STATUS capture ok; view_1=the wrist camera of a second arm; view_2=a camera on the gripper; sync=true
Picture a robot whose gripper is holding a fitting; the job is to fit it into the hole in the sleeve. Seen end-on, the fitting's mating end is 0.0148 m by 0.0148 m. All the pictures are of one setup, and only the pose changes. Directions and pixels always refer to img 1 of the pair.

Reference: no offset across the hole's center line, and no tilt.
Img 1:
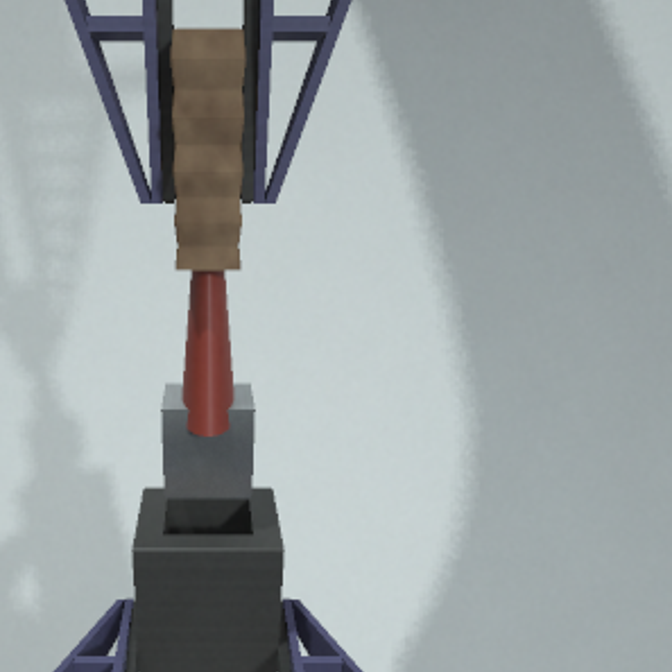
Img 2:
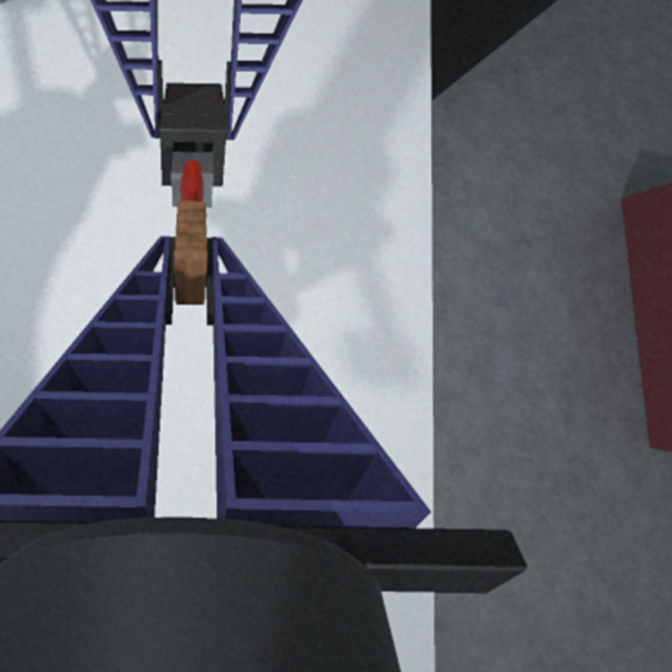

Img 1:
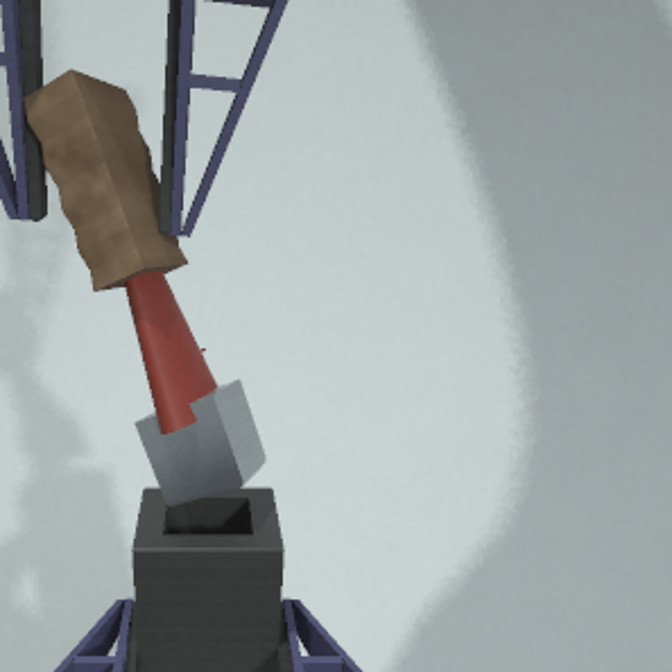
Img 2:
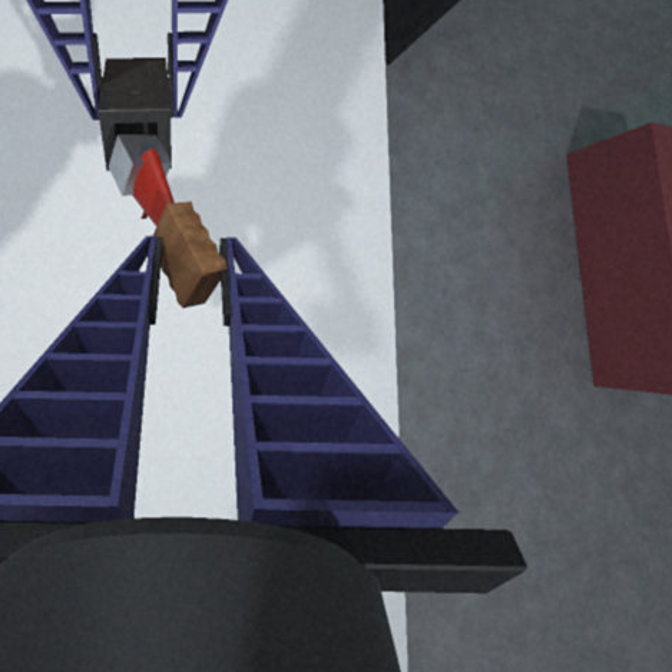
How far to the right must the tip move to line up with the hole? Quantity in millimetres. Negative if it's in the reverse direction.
-2
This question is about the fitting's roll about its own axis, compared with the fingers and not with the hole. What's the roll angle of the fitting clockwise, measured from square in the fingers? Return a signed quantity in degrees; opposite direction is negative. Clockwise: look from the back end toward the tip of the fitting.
22
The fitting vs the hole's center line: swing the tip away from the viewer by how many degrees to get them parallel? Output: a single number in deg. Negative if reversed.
12
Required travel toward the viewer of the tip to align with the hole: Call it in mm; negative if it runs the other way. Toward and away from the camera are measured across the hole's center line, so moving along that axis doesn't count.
0
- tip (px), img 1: (218, 484)
